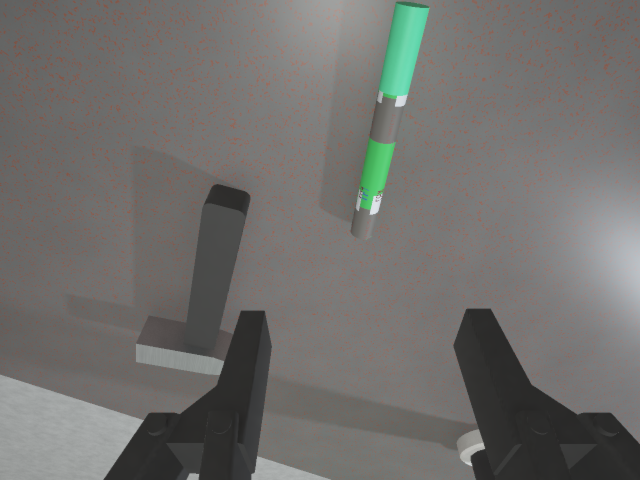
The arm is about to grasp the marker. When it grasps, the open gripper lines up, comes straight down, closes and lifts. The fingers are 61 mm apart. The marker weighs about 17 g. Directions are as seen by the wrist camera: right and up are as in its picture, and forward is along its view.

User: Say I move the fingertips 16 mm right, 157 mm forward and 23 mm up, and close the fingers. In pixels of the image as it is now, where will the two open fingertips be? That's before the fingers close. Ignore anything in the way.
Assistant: (319, 247) and (401, 246)

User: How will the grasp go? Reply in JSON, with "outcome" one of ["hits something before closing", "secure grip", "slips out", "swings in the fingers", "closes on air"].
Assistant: {"outcome": "closes on air"}

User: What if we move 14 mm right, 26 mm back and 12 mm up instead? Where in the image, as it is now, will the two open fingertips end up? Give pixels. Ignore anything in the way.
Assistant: (307, 308) and (552, 305)

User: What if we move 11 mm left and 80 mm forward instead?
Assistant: (269, 293) and (382, 292)
